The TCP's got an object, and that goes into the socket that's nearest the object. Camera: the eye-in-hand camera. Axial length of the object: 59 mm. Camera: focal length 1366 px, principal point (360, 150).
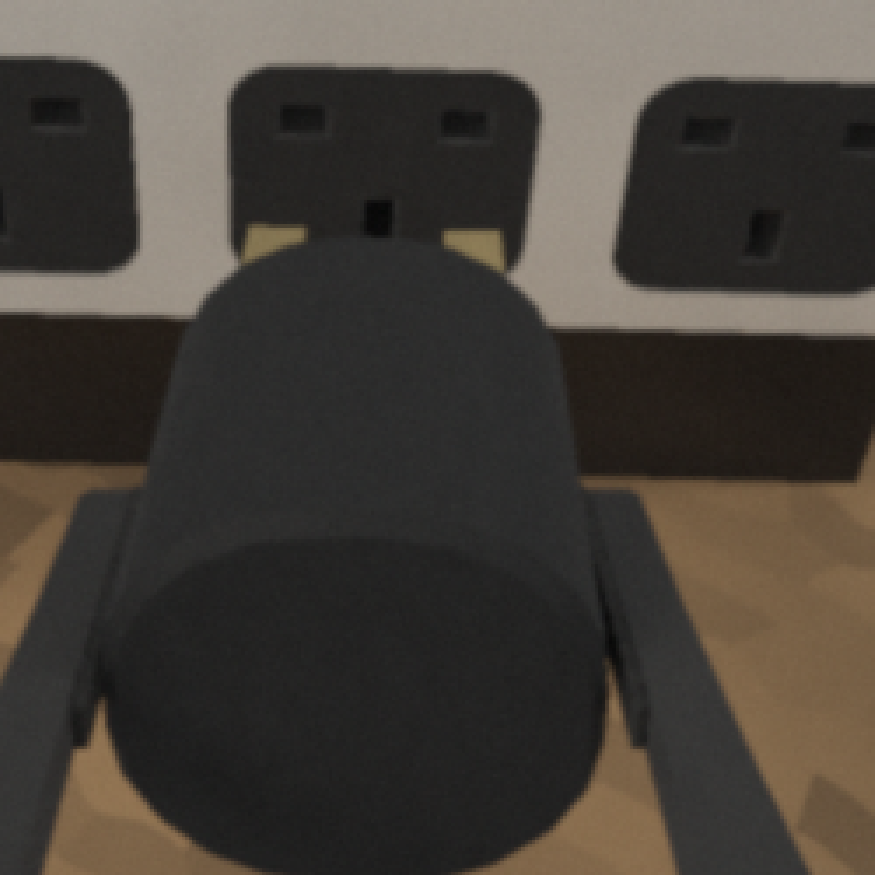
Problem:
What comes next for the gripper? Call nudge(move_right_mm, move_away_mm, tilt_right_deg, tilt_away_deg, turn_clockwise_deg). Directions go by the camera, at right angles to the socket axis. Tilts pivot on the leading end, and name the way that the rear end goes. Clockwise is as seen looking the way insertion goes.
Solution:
nudge(1.2, 3.7, 2, 8, 2)
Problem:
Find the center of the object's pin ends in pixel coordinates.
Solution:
(374, 312)
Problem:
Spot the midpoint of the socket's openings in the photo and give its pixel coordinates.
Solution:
(381, 182)
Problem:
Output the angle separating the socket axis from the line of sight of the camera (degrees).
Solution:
35°
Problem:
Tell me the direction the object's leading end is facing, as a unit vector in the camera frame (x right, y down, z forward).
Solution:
[0.04, -0.45, 0.89]
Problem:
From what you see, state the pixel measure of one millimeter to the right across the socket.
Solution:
7.3
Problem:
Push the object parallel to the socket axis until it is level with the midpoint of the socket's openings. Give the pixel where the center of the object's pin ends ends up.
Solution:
(372, 159)
